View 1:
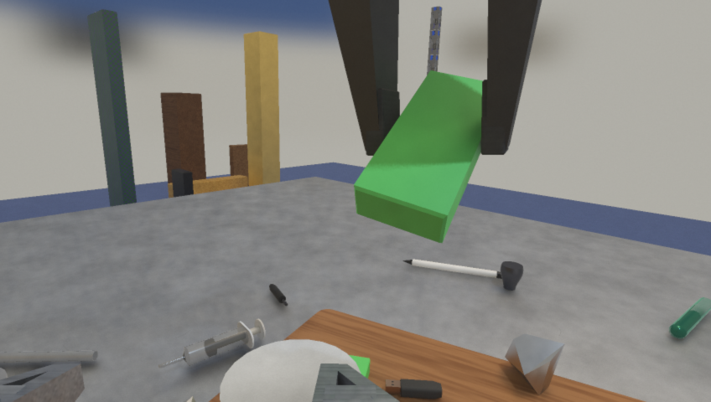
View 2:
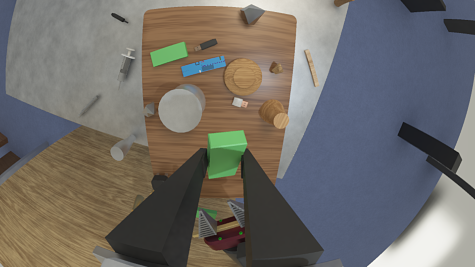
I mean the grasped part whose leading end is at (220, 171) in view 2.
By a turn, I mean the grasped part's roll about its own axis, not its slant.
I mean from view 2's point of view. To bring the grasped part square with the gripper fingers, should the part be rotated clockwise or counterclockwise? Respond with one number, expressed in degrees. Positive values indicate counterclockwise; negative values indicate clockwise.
-13.3
